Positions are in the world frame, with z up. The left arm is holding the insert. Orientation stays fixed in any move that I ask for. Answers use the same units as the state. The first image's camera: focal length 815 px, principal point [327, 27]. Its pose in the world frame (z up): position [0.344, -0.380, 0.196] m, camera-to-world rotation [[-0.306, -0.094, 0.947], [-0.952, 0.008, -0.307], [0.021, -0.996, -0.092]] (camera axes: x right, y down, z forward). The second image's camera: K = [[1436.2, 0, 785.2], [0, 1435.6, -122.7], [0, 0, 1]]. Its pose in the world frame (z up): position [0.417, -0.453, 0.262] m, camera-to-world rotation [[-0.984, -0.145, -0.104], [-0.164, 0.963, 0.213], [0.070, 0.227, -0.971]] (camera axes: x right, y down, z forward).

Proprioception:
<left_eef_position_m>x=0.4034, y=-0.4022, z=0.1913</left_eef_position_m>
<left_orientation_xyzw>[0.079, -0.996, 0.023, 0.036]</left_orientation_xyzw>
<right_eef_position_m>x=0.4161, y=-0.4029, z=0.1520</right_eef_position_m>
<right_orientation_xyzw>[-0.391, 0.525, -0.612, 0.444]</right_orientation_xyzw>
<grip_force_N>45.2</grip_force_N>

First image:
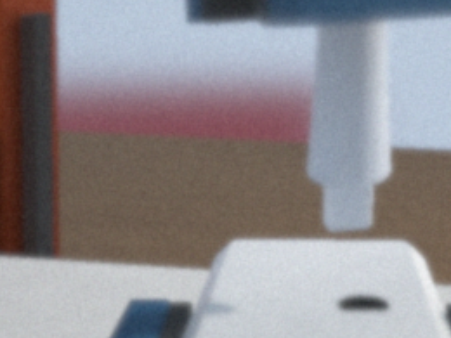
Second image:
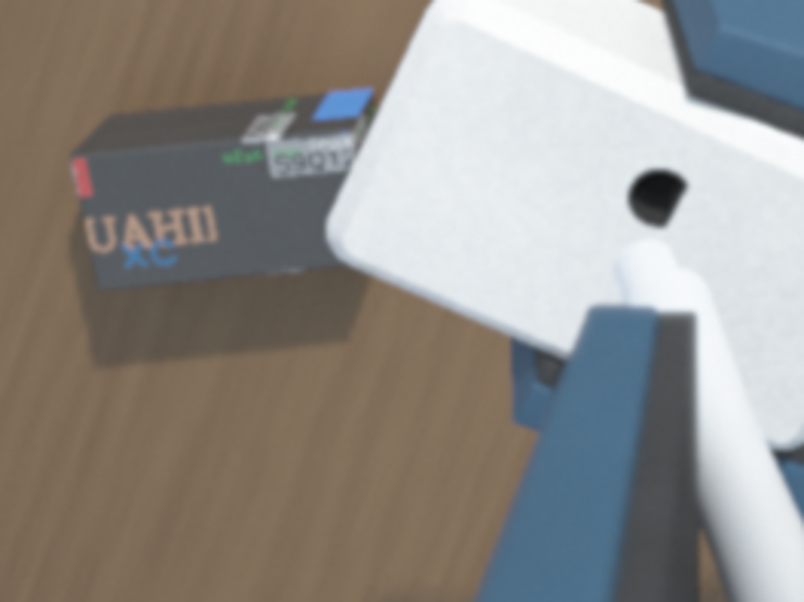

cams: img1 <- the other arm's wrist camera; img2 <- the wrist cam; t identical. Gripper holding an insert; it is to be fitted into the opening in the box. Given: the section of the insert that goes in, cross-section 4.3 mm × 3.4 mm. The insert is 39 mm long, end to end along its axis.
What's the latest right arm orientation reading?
[-0.391, 0.525, -0.612, 0.444]
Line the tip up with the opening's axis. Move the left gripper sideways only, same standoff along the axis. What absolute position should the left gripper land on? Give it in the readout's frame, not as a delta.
x=0.4030, y=-0.4037, z=0.1913
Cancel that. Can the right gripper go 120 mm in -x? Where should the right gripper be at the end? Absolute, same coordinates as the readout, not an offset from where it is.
x=0.2961, y=-0.4029, z=0.1520
